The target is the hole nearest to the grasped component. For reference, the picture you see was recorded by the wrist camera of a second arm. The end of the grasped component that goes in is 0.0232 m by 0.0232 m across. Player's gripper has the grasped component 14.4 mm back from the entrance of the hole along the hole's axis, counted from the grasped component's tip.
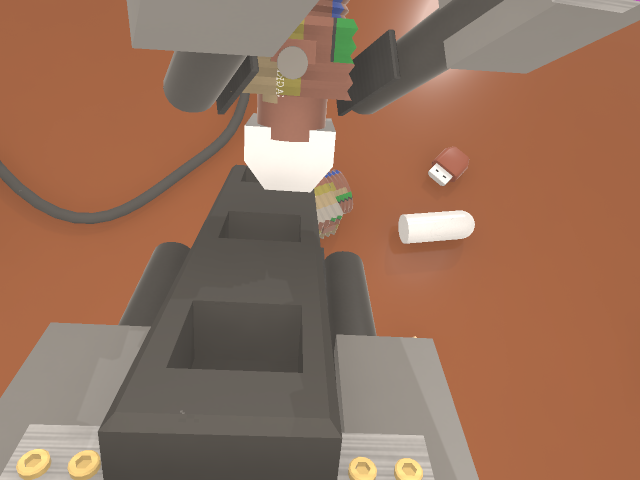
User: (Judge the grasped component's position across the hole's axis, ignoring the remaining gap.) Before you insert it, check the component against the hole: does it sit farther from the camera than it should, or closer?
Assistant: Closer
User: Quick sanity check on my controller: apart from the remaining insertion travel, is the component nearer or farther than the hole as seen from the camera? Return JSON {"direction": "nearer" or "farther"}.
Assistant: {"direction": "nearer"}
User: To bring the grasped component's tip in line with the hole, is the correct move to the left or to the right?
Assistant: left
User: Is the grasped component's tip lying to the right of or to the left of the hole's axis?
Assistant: right
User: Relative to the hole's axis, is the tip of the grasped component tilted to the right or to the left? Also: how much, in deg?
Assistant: 0°
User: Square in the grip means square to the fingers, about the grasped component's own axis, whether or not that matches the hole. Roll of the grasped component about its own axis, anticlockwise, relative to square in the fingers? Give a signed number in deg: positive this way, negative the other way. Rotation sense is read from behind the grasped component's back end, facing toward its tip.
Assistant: -24
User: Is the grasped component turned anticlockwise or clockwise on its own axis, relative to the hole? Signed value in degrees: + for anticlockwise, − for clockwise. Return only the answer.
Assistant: -1
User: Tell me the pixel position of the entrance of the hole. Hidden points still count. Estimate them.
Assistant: (262, 225)
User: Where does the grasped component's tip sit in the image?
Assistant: (288, 184)
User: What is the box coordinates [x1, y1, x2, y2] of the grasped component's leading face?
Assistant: [264, 177, 310, 192]
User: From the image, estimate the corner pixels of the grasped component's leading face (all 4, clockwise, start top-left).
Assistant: (267, 177), (309, 180), (310, 192), (264, 189)
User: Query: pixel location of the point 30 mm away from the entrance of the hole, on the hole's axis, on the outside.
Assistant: (265, 126)
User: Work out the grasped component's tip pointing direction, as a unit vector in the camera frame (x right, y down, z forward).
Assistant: [-0.07, 0.92, 0.37]
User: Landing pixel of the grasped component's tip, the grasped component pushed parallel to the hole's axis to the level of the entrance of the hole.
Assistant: (285, 230)
